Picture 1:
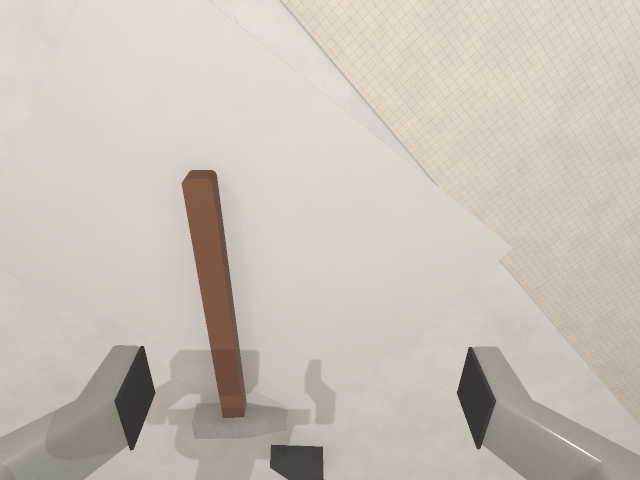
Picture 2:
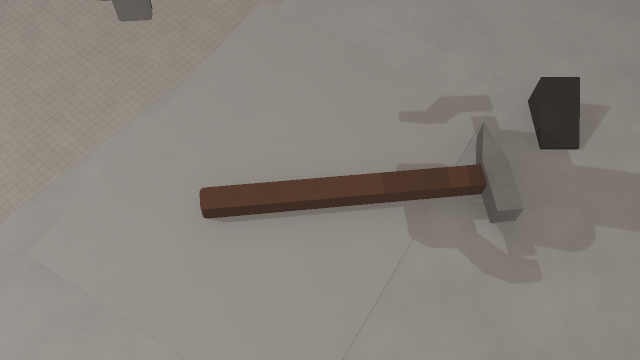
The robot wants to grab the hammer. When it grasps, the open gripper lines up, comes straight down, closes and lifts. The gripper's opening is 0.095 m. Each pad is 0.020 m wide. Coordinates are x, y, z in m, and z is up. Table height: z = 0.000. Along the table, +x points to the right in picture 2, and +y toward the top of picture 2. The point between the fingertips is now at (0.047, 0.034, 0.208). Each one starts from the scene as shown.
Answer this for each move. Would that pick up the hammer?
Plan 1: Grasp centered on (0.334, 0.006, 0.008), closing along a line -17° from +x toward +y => Yes
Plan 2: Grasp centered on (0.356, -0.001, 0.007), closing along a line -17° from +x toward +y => Yes
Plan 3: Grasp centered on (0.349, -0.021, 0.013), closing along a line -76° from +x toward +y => No
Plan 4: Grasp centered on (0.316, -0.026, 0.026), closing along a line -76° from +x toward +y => No
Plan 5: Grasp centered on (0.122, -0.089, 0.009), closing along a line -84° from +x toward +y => No
